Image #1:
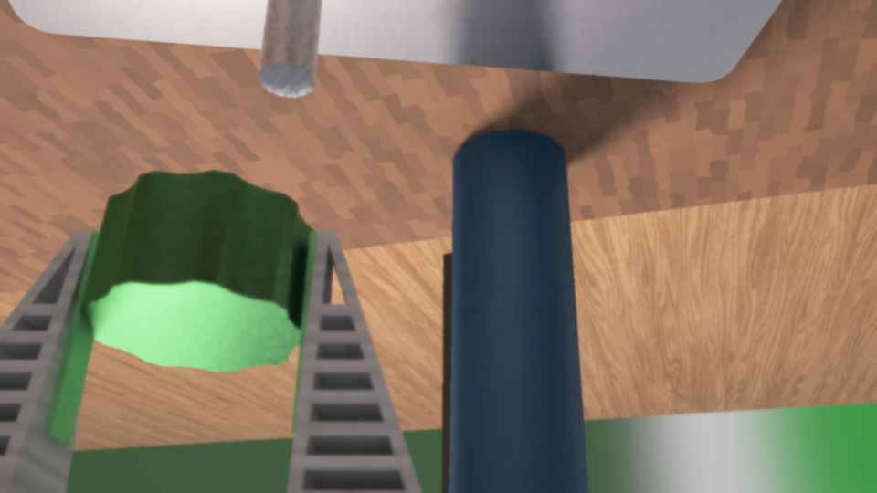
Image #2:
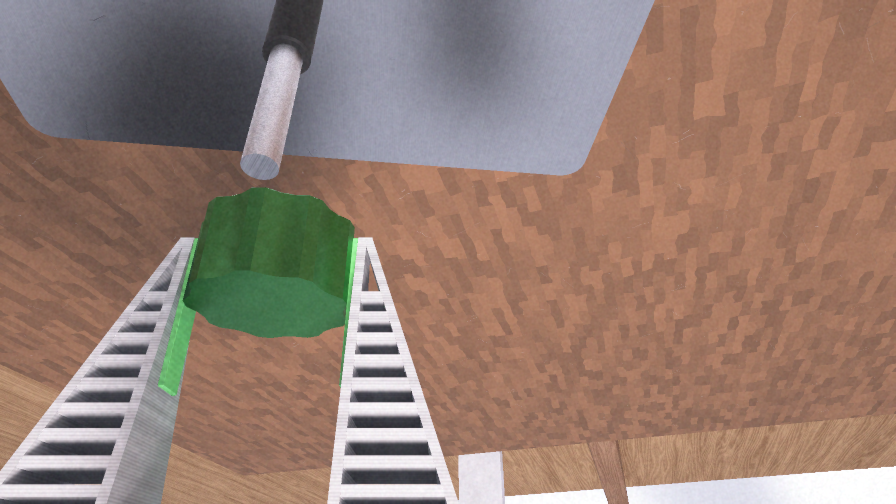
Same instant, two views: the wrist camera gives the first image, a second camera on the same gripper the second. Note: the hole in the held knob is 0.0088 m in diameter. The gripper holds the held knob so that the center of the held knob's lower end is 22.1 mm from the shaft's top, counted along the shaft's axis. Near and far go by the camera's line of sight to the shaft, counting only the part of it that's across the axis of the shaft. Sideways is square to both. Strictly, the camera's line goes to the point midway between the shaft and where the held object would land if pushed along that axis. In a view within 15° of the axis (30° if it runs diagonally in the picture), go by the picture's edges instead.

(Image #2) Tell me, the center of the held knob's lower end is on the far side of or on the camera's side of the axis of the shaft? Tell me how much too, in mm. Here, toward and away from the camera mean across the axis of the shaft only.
Camera's side, 8 mm
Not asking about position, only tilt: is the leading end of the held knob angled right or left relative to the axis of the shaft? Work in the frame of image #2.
Left
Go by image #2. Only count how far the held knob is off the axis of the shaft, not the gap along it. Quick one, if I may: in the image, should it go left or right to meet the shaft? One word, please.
left
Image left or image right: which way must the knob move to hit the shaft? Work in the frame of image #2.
Image left
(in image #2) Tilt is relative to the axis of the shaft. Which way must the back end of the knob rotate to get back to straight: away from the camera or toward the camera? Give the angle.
Toward the camera, 5.1°
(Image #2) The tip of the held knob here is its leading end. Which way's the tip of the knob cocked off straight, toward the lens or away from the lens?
Toward
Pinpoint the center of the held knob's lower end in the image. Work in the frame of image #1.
(214, 226)
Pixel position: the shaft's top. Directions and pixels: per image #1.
(286, 80)
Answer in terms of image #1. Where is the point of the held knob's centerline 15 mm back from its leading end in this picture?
(198, 319)
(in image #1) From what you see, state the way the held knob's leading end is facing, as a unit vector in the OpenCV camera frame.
[0.00, -0.87, 0.50]
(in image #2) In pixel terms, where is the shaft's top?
(259, 167)
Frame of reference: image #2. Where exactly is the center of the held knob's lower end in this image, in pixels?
(281, 230)
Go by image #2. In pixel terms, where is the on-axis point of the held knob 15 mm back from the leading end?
(270, 300)
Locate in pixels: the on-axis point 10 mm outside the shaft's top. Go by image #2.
(251, 201)
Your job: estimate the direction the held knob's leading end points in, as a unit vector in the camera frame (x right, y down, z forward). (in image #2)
[0.00, -0.87, 0.50]
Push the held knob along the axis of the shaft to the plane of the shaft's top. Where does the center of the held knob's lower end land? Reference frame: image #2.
(297, 150)
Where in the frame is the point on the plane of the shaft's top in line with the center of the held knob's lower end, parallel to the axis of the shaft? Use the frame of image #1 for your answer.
(231, 100)
